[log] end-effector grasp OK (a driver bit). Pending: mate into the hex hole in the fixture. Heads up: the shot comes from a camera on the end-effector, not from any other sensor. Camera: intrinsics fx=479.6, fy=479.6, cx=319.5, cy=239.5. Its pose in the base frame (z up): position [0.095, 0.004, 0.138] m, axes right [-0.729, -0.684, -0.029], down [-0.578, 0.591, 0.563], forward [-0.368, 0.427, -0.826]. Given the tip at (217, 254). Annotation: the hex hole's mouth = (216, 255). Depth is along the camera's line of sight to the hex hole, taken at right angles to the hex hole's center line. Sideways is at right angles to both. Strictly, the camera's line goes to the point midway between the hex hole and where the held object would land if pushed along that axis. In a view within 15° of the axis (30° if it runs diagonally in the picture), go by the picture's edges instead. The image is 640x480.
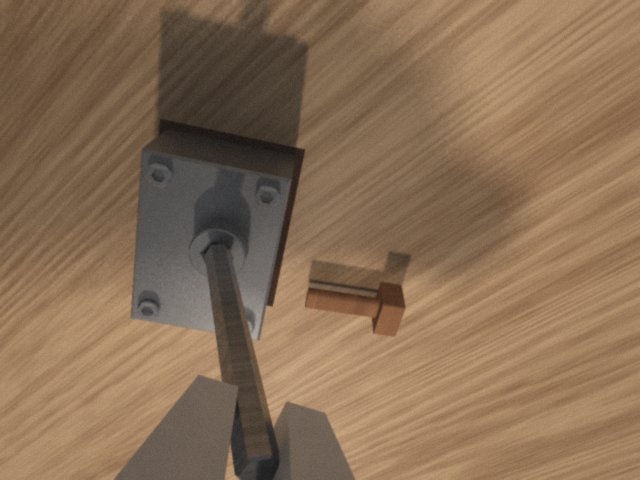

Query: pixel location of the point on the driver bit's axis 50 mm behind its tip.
(242, 385)

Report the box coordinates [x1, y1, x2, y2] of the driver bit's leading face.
[207, 245, 228, 262]

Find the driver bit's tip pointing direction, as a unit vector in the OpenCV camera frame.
[-0.27, -0.43, 0.86]

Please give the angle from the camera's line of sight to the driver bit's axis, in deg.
28°

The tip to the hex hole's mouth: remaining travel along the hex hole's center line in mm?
1 mm

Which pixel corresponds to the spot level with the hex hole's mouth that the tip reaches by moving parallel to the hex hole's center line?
(218, 251)

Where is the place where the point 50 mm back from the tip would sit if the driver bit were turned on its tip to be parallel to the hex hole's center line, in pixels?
(162, 384)

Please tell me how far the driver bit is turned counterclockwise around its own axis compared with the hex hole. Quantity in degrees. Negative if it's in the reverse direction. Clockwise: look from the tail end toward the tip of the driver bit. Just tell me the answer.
7

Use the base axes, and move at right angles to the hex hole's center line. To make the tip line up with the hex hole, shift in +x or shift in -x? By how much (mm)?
0 mm

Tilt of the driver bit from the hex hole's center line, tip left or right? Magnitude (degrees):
left, 15°

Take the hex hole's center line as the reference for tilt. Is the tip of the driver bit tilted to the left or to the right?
The tip is tilted to the left.

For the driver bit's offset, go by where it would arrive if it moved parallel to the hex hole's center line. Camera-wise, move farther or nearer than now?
Farther

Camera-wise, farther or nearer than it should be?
Nearer

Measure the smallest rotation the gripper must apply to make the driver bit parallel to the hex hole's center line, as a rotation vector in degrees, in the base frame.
[-9, 12, 3]

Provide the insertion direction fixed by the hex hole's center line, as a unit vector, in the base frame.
[-0.09, 0.15, -0.98]

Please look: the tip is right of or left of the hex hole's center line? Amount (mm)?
0 mm
